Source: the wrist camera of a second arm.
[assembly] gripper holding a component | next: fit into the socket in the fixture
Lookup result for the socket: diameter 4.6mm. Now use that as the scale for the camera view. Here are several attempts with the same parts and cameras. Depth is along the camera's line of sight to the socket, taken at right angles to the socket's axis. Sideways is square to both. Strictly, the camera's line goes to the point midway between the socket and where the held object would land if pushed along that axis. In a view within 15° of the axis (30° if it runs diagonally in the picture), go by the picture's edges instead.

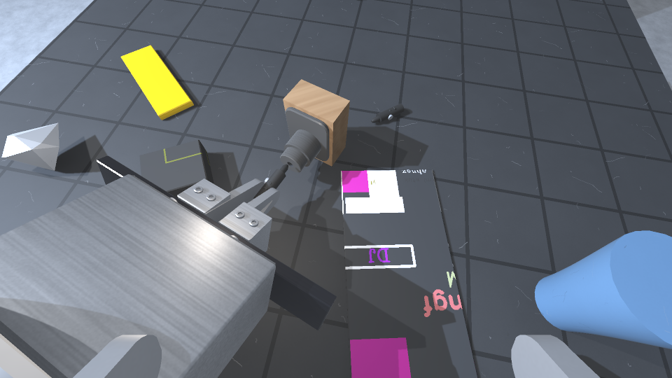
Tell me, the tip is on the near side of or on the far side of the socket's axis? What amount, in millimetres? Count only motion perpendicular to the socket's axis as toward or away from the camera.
3 mm to the near side
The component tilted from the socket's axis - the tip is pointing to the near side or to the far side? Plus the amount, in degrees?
0.0°
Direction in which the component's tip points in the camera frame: [0.50, -0.77, 0.41]

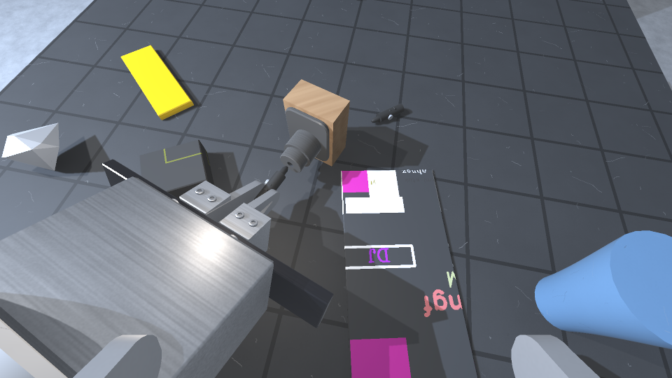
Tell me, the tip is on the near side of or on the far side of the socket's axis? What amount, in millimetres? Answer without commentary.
1 mm to the far side
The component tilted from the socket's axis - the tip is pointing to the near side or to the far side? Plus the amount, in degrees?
0.0°
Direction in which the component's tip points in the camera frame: [0.50, -0.77, 0.41]

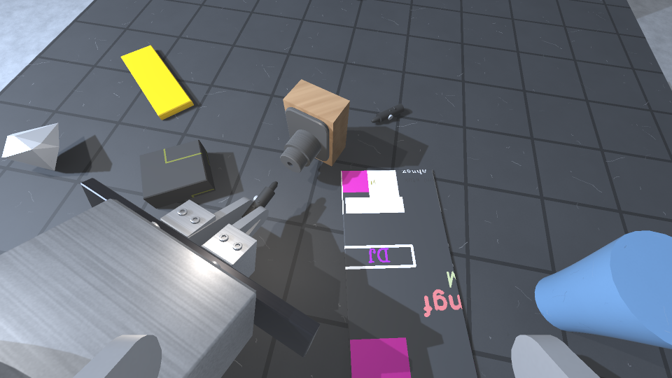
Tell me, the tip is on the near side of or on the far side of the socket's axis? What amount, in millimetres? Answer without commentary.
0 mm
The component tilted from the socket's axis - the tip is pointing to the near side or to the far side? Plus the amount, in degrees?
0.0°
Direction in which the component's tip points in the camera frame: [0.50, -0.77, 0.41]

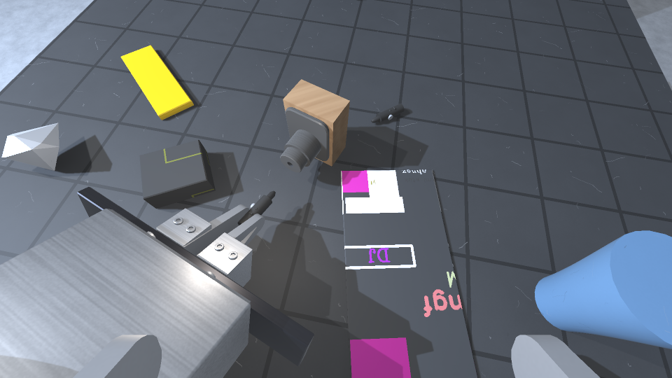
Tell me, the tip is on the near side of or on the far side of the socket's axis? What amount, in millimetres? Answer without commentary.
5 mm to the far side
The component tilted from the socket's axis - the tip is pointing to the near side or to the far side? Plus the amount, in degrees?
7.3° to the far side
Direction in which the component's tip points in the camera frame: [0.51, -0.68, 0.53]

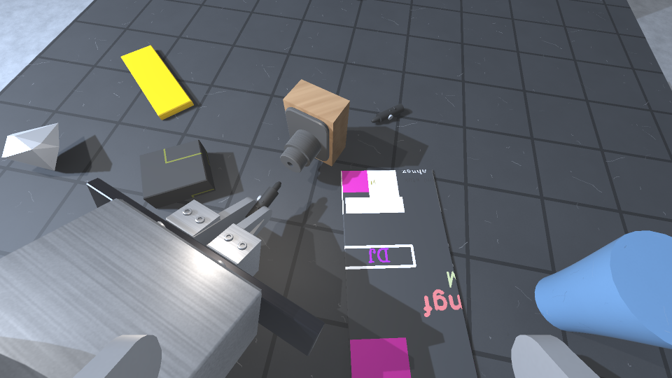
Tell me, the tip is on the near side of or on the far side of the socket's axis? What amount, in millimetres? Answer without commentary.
0 mm
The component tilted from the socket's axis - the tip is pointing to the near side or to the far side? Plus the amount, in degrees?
0.8° to the near side
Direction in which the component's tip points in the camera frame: [0.51, -0.76, 0.40]

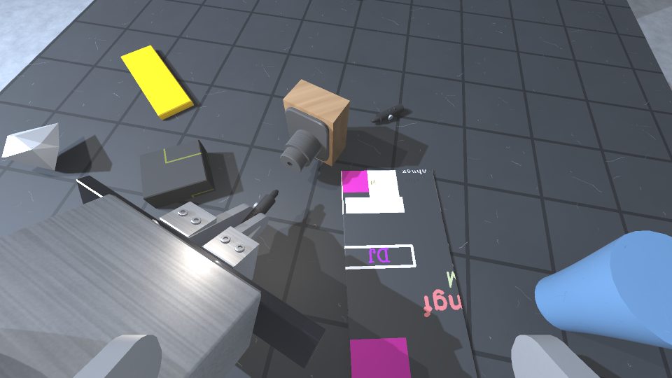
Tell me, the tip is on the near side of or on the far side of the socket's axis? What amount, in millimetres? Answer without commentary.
0 mm
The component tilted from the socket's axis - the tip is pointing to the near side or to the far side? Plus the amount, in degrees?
6.2° to the far side
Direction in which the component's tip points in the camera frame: [0.49, -0.70, 0.51]

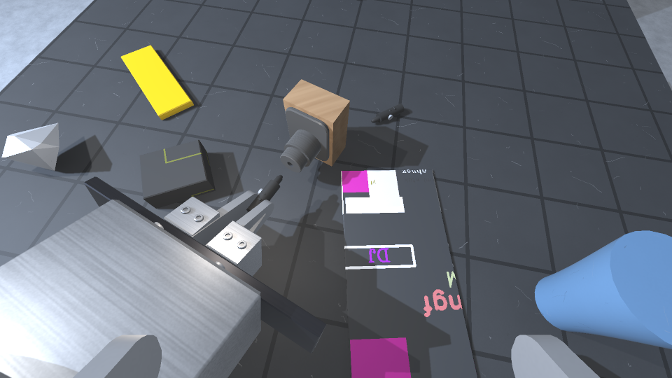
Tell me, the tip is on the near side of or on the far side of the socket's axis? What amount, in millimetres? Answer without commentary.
4 mm to the near side
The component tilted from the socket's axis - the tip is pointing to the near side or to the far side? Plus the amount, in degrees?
4.2° to the far side
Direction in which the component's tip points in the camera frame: [0.47, -0.74, 0.47]

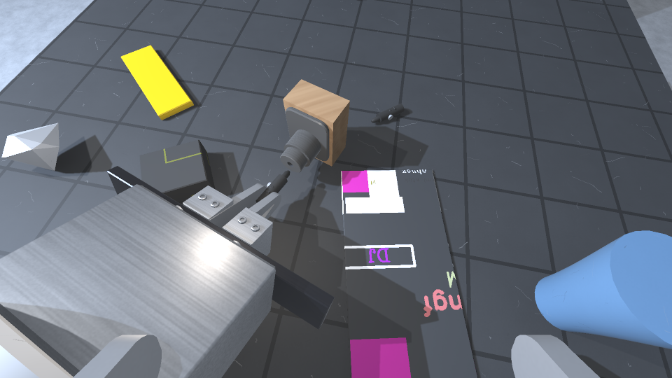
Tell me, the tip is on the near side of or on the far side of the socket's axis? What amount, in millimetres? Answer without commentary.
5 mm to the far side
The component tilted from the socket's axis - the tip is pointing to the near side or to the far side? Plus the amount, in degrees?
5.1° to the far side
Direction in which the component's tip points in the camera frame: [0.50, -0.71, 0.49]
